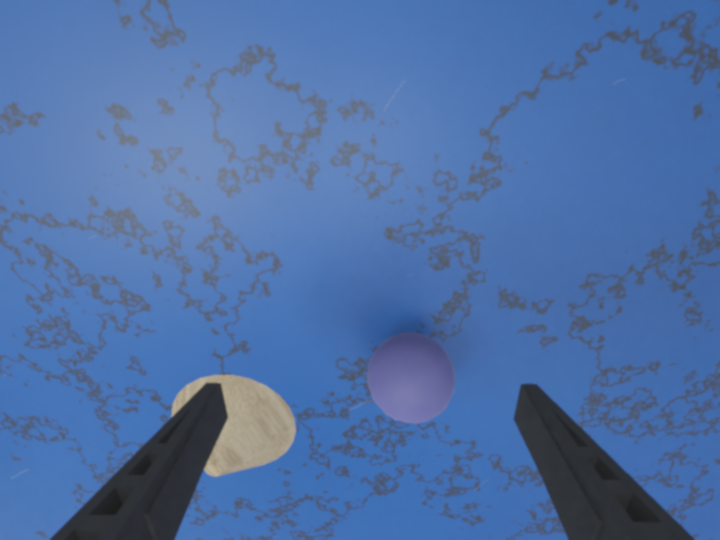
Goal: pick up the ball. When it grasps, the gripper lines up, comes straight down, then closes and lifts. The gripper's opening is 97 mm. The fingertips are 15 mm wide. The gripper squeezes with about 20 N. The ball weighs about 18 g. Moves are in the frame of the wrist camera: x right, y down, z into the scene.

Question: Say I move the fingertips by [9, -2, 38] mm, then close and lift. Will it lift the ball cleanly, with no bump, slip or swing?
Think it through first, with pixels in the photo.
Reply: Open fingertips: [276, 363] and [498, 364]
Their height above the table: 21 mm
Way in: clear.
The fingers overlap it by 18 mm from their tips.
Width at the pads: 38 mm
Once gripped, the pads press on it about 10° from head-on.
Weight: about 18 g
Center of mass: [410, 376], 8 mm horizontally from the middle of where it's gripped
The pads can hold that.
Answer: Yes.

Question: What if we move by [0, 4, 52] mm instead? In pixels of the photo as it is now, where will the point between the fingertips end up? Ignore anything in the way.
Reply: [366, 368]
